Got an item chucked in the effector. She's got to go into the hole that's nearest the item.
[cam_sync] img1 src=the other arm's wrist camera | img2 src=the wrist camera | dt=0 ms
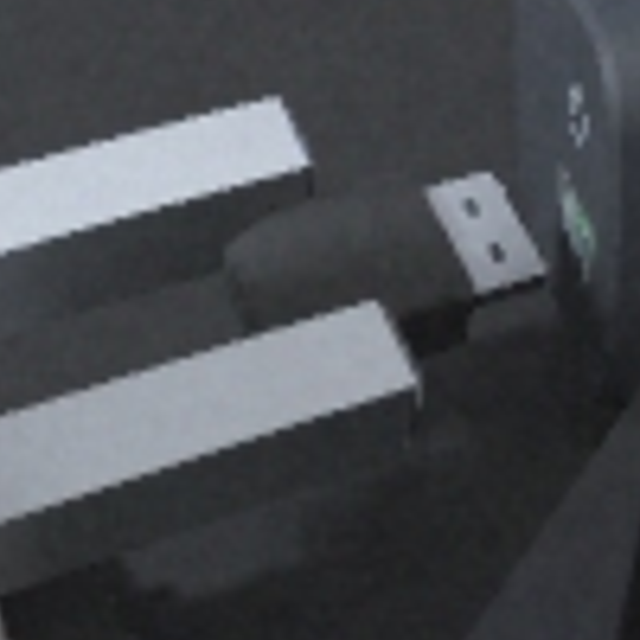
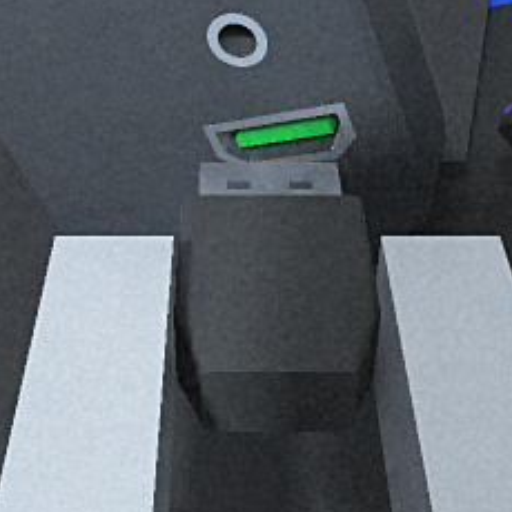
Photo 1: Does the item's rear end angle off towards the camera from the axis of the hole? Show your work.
If it were straight, the item would be seen about 81° from end-on
It's seen about 68° from end-on
Its rear end leans 81 - 68 = 13° towards the camera, so its leading end points away from the camera
So: Yes
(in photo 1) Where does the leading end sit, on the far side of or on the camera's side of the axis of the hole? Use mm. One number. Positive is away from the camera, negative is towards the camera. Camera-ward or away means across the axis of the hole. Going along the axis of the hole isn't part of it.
0.0
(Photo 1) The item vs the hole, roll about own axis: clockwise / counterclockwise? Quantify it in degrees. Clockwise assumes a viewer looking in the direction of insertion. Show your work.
Across its leading end, its midline runs from (489, 184) to (546, 284)
Matched to the hole, that would run from (488, 202) to (548, 265)
So it's rolled about 22° clockwise
So: 22° clockwise
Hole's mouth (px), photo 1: (576, 226)
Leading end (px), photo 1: (517, 232)
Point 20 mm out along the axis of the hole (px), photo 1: (388, 248)
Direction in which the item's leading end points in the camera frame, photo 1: [0.84, -0.28, 0.47]
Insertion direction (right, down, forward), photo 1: [0.96, -0.13, 0.27]
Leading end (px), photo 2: (268, 178)
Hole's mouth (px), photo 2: (281, 140)
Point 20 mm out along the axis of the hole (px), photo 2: (234, 272)
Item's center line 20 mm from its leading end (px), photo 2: (274, 312)
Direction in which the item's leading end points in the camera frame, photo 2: [0.00, -0.61, 0.79]
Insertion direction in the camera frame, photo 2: [0.26, -0.67, 0.70]
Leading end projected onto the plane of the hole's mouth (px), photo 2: (281, 140)
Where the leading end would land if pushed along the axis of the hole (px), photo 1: (576, 226)
